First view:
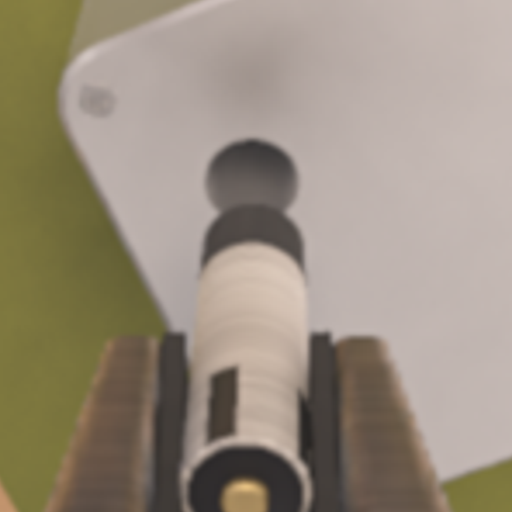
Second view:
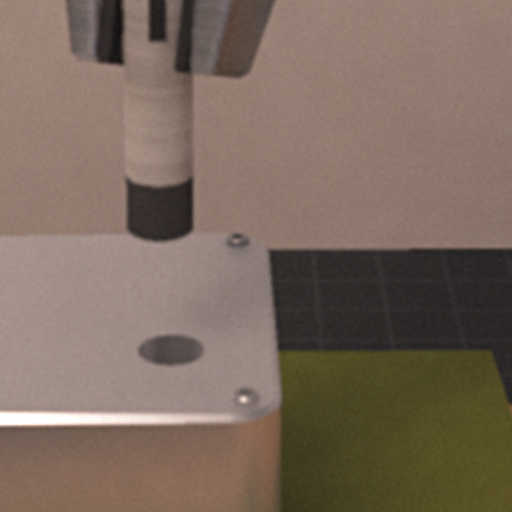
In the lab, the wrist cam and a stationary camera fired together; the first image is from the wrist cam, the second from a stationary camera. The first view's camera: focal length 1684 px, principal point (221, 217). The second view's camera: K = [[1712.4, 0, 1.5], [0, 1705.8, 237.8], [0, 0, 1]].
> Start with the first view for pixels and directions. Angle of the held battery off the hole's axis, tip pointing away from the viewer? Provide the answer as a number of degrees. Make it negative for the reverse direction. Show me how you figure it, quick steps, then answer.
If it were straight, the held battery would be seen about 26° from end-on
It's seen about 26° from end-on
Its tail end leans 26 - 26 = 0°
=> 0
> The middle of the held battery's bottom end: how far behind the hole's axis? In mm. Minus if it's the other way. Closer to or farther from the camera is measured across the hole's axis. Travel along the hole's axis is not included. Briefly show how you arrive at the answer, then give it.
The first view: tip at (253, 247), hole at (251, 182)
The second view: tip at (160, 229), hole at (171, 350)
Let g be the gap along the axis, d the offset away from the first view's camera, and s the offset to the right in the first view
s ≈ 0.1 mm
In the first view it looks 6.7 mm out along the axis: 0.41 g + 0.91 d = 6.7
In the second view it looks 19.0 mm out along the axis: 0.88 g + 0.42 d + 0.19 s = 19.0
Solving: g = 23.0 mm, d = -3.0 mm
=> -3.0
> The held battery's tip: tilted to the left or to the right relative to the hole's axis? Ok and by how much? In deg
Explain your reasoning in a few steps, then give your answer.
Tip at (253, 247)
30 mm back along its center line: (248, 402)
If it were straight, that would be at (254, 401)
The difference has a component of 6.4 px to the left
At about 11.54 px/mm, that's 6.4 / 11.54 = 0.6 mm
Its tail end leans asin(0.6 / 30) = 1° that way, so its tip points to the right
=> Right, 1°
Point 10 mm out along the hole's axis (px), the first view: (252, 219)
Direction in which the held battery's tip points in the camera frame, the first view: [0.03, -0.43, 0.90]
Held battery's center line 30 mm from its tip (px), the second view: (158, 48)
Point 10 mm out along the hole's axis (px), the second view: (169, 295)
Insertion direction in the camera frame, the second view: [0.06, 0.91, 0.40]
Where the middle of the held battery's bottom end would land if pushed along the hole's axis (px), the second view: (163, 357)
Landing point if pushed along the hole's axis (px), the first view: (252, 160)
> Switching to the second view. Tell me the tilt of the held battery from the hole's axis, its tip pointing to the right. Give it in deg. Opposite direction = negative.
-1
